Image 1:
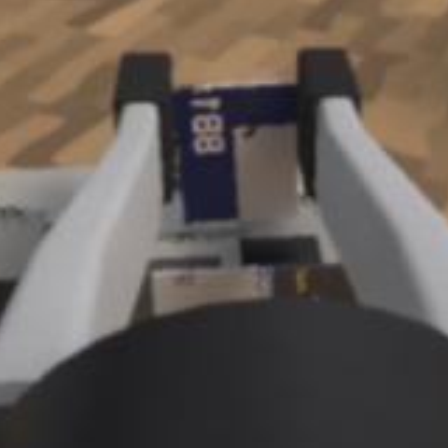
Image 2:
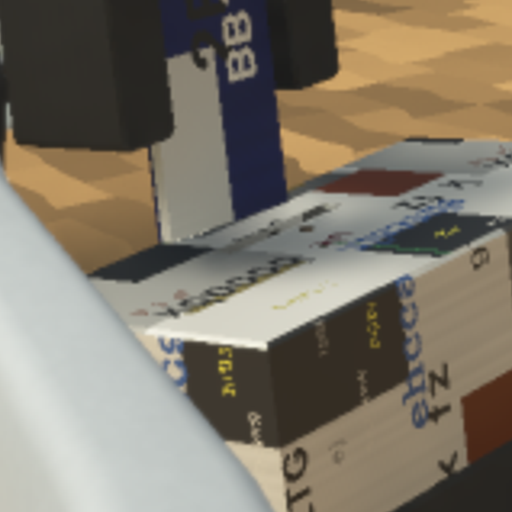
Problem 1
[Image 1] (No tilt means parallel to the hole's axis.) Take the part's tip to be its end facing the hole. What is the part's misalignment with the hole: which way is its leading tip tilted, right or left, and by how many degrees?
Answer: Right, 2 degrees
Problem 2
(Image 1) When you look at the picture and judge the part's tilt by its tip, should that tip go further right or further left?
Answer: The tip should go further left.
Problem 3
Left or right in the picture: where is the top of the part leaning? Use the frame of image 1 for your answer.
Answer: Left
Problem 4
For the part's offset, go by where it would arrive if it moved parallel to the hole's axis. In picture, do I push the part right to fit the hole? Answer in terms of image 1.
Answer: No
